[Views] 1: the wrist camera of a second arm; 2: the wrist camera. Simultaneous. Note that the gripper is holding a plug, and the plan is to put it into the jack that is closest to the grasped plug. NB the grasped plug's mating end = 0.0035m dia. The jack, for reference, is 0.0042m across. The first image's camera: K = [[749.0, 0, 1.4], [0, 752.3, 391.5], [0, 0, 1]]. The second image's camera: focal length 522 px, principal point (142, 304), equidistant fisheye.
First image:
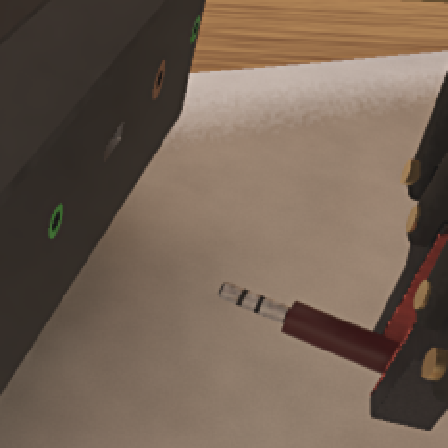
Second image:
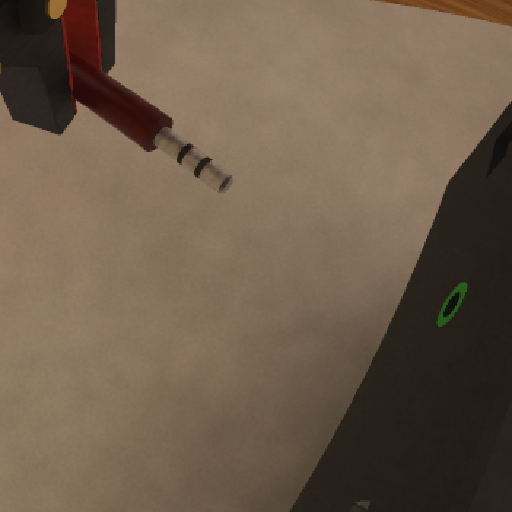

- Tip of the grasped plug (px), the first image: (221, 288)
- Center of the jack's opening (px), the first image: (55, 221)
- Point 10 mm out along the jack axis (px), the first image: (100, 234)
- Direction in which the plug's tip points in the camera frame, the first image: [-0.82, -0.43, 0.37]
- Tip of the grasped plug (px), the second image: (228, 186)
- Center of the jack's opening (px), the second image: (452, 304)
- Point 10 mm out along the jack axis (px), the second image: (394, 265)
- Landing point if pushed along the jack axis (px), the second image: (436, 316)
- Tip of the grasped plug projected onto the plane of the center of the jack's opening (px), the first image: (54, 238)
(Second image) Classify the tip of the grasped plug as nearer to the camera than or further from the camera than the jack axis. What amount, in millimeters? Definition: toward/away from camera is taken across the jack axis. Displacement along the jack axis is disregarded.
3.5 mm further
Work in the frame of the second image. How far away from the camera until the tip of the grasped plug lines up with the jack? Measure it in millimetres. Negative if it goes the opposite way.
-3.5
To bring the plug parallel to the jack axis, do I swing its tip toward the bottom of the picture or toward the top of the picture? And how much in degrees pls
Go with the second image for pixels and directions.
8° up
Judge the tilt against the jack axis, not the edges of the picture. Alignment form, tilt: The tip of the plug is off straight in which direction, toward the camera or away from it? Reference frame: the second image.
The tip is off straight by 5° toward the camera.
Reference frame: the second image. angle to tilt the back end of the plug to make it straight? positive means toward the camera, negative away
+5°
